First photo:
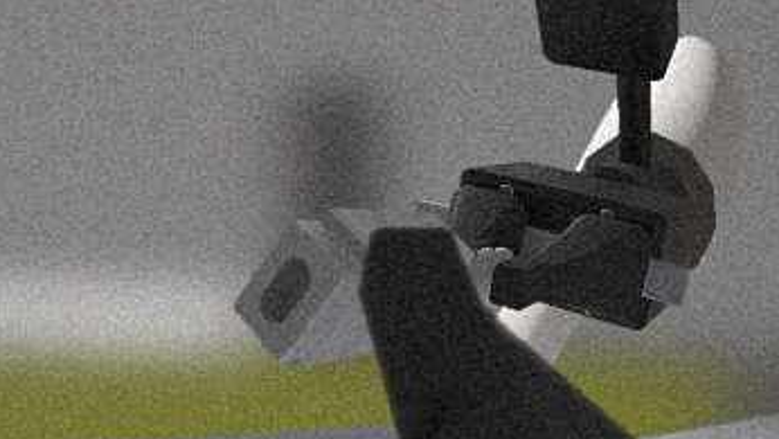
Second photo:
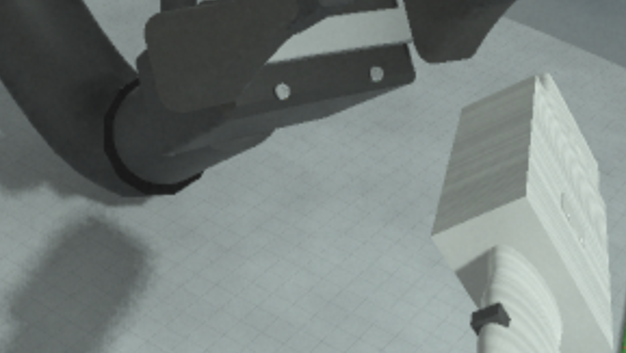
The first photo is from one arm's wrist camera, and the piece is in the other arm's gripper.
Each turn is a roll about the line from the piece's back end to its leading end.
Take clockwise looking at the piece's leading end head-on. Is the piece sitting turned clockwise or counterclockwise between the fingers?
clockwise
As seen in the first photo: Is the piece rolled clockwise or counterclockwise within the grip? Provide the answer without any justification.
clockwise
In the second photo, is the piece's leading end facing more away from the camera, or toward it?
away
